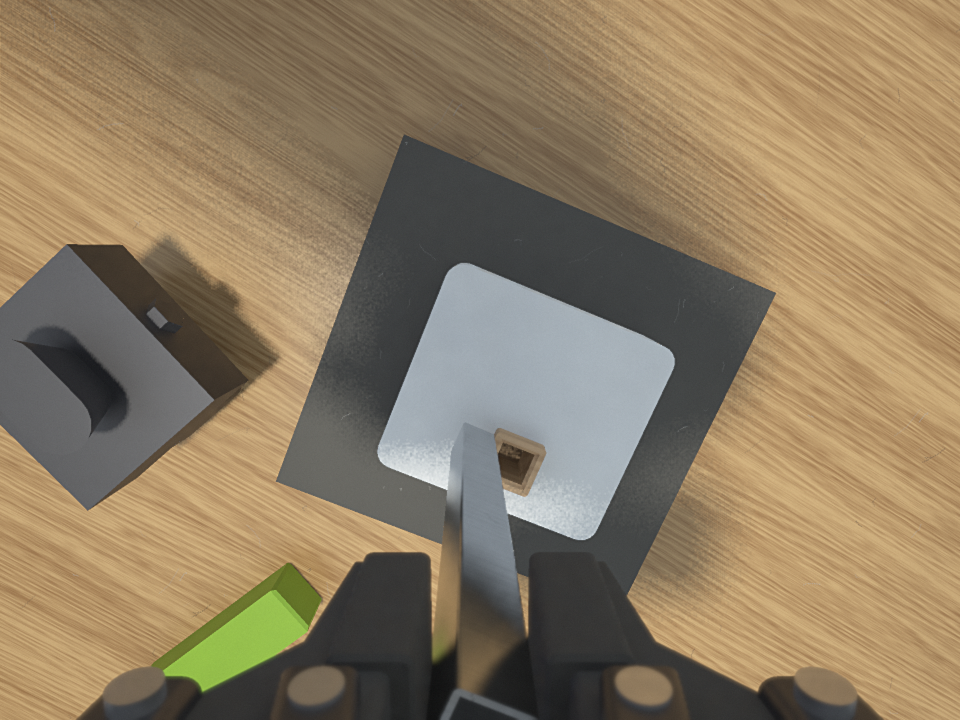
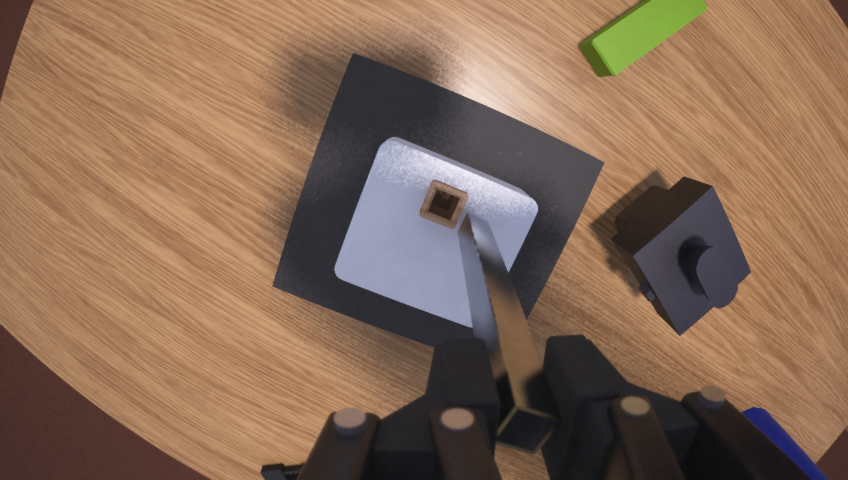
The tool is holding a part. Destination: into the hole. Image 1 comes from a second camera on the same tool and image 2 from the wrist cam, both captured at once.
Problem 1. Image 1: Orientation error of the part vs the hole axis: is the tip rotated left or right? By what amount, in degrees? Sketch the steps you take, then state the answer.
Tip at [472, 443]
50 mm back along its center line: [474, 507]
If it were straight, that would be at [470, 517]
The difference has a component of 5.0 px right
At about 4.71 px/mm, that's 5.0 / 4.71 = 1.1 mm
Its rear end leans asin(1.1 / 50) = 1° that way, so its tip points left
=> 1 deg left

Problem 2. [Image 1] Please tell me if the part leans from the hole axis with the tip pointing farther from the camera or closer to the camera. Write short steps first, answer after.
If it were straight, the part would be seen about 18° from end-on
It's seen about 15° from end-on
Its rear end leans 18 - 15 = 3° closer to the camera, so its tip points farther from the camera
=> Farther

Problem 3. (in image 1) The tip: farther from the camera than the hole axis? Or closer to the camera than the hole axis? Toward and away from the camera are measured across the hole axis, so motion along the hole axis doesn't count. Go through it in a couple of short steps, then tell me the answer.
Image 1: tip at [472, 443], hole at [512, 465]
Image 2: tip at [472, 227], hole at [443, 205]
Let g be the gap along the axis, d the offset away from image 1's camera, and s the offset to the right in image 1
s ≈ -11.3 mm
In image 1 it looks -7.7 mm out along the axis: 0.35 g + 0.93 d + 0.08 s = -7.7
In image 2 it looks 11.2 mm out along the axis: 0.22 g - 0.97 d - 0.14 s = 11.2
Solving: g = 4.3 mm, d = -8.9 mm
=> Closer

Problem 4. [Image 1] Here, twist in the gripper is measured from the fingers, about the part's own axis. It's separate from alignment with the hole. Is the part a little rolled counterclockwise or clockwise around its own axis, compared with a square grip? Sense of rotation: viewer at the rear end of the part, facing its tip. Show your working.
Across its tip, its midline runs from [457, 437] to [488, 450]
Square in the fingers, that would run from [455, 443] to [489, 443]
So it's rolled about 24° clockwise
=> Clockwise

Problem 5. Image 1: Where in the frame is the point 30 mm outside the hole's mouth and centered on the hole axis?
[518, 506]

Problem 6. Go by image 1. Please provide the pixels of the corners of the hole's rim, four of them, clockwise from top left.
[503, 443], [535, 456], [521, 486], [489, 474]

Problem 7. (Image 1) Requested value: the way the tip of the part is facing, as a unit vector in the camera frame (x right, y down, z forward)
[-0.02, -0.13, 0.99]

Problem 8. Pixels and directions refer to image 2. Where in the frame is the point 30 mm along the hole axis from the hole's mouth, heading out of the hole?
[447, 224]

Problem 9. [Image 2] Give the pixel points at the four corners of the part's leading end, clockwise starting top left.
[467, 212], [489, 221], [478, 242], [456, 233]

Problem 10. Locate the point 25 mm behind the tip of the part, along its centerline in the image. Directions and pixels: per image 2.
[478, 248]

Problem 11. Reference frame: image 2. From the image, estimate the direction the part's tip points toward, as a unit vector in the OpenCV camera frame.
[0.02, -0.33, 0.94]

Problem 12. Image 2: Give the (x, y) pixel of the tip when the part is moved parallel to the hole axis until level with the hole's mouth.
[471, 224]

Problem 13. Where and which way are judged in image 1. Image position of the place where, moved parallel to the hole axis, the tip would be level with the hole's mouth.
[473, 438]

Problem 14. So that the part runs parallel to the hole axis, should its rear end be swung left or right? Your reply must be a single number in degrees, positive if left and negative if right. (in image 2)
-1

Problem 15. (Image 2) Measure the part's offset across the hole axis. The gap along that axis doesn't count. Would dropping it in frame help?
No

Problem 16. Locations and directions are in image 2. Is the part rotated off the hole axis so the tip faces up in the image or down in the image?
Up
